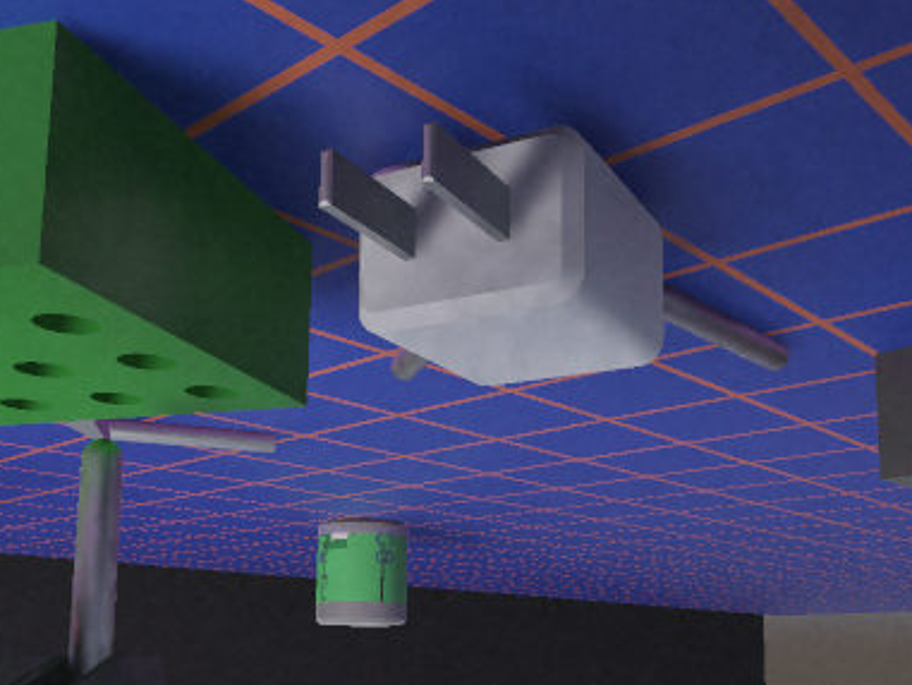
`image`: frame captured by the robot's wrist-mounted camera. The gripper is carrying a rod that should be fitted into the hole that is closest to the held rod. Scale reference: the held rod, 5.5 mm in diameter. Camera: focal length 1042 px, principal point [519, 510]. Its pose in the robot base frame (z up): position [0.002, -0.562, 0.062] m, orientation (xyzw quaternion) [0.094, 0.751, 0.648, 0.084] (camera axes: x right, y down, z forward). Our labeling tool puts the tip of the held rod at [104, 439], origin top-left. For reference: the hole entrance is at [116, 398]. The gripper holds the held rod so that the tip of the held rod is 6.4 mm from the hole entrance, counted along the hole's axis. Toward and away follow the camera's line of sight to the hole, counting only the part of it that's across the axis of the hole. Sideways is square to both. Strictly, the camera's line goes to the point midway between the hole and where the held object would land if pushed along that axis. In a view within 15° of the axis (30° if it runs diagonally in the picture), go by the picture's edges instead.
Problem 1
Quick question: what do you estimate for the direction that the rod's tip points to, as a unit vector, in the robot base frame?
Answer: [0.00, 0.00, -1.00]
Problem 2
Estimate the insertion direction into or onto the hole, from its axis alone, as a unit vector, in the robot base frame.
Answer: [0.00, 0.00, -1.00]
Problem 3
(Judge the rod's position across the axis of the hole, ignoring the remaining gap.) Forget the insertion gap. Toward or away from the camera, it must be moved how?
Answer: Away from the camera
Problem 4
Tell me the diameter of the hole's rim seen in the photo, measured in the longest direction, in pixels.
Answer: 55 px
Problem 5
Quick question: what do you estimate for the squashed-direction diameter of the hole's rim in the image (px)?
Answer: 12 px
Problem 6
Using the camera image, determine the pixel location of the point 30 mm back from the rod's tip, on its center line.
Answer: [90, 658]
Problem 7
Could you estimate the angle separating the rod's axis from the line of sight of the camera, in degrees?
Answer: 79 degrees
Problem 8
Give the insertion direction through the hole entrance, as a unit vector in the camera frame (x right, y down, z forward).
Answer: [0.00, -0.99, 0.15]
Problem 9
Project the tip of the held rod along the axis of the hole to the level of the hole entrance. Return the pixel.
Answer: [106, 394]
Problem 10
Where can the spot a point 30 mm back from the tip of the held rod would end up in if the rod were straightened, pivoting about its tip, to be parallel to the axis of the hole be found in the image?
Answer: [90, 658]
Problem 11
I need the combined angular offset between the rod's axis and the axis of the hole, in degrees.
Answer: 0 degrees
